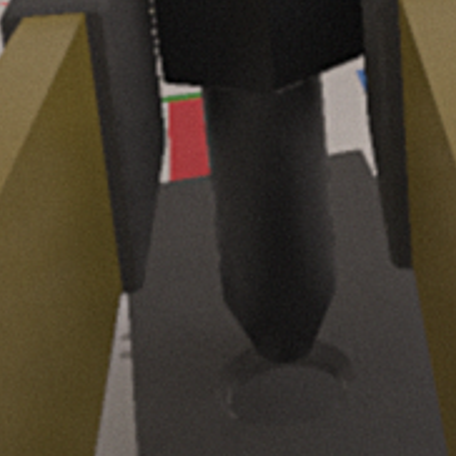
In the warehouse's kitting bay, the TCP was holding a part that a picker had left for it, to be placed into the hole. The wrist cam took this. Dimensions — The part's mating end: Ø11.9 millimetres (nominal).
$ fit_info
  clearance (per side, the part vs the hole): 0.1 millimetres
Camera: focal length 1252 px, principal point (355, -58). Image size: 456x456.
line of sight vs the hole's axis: 55 degrees
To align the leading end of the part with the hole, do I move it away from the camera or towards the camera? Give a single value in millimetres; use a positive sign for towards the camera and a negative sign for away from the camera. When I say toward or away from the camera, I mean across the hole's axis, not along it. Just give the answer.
+3.4
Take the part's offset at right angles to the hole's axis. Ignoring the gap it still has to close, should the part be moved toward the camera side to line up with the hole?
Yes
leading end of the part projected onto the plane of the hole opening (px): (286, 359)
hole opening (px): (284, 379)
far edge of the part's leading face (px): (283, 329)
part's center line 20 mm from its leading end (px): (269, 176)
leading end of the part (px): (285, 345)
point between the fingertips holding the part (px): (257, 21)
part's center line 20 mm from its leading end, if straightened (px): (265, 173)
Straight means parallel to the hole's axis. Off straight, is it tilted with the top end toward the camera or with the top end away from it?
Top toward
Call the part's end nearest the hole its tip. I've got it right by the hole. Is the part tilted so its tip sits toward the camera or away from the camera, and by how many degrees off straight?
Tip away from the camera, 2°
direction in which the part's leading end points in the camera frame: [0.06, 0.95, 0.32]
